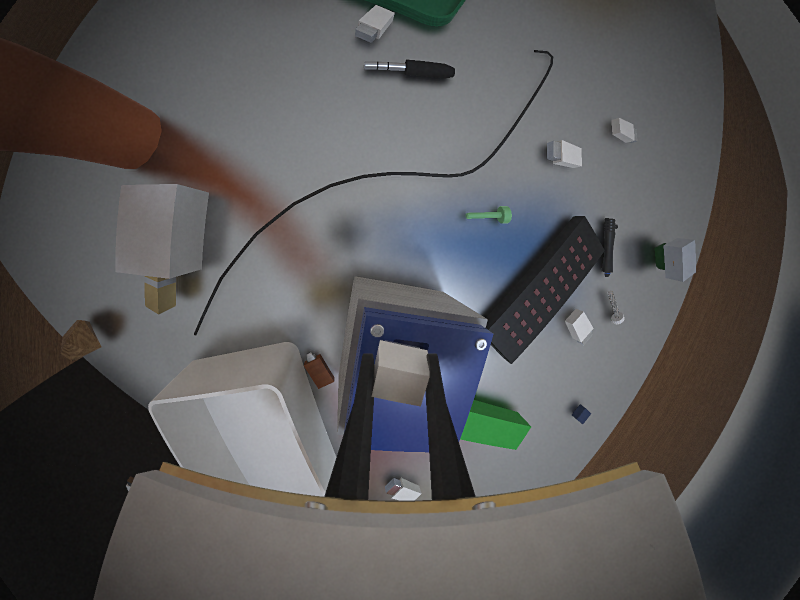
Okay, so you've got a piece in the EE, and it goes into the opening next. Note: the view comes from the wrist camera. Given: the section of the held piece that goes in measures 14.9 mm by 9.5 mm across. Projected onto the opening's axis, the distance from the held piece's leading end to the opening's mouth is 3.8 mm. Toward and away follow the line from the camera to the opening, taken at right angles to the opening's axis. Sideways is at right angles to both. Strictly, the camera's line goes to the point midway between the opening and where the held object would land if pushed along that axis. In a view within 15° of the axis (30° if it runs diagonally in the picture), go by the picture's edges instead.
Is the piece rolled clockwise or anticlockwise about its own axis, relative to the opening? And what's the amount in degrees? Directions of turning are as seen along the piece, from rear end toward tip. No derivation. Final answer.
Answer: 1.7° clockwise
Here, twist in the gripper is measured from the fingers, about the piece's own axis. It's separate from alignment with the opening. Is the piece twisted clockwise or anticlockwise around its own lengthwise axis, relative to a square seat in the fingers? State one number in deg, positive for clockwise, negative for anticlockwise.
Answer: +12.9
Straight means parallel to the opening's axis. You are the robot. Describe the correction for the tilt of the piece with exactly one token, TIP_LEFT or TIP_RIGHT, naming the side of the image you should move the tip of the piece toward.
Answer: TIP_LEFT
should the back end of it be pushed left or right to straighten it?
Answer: right
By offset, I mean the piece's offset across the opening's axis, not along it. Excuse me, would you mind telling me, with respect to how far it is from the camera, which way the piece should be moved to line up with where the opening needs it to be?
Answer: Farther from the camera
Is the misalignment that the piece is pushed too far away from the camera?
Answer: No
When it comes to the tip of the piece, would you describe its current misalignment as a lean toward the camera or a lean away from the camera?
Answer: Away
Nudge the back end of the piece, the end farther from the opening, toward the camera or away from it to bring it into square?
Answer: Away from it
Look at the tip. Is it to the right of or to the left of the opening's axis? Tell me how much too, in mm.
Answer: 3.8 mm left
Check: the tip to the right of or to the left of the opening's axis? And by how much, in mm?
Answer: 3.8 mm left
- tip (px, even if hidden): [400, 353]
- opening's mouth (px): [409, 352]
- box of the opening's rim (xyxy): [389, 338, 429, 365]
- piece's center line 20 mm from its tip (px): [400, 373]
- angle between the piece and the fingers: 23.7°
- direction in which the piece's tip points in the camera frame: [0.00, -0.17, 0.99]
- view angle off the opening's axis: 25.2°
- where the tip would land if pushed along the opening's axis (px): [398, 350]
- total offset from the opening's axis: 4.9 mm
